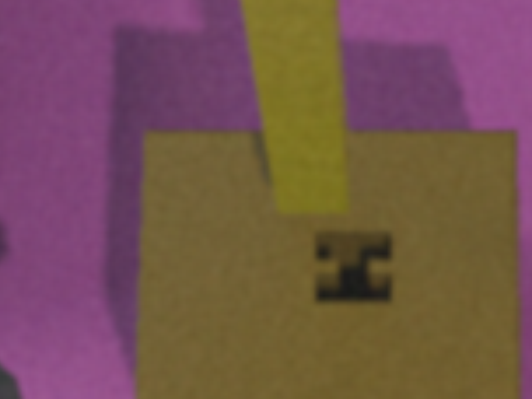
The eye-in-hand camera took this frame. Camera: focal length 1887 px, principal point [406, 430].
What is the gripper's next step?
Move the held piece 0.0035 m right and 0.0072 m to the near side. Then push it straight in.
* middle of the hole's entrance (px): [353, 266]
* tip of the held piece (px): [313, 180]
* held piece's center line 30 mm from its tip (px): [299, 61]
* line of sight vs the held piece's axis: 22°
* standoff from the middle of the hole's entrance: 0.0093 m
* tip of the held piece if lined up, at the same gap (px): [351, 238]
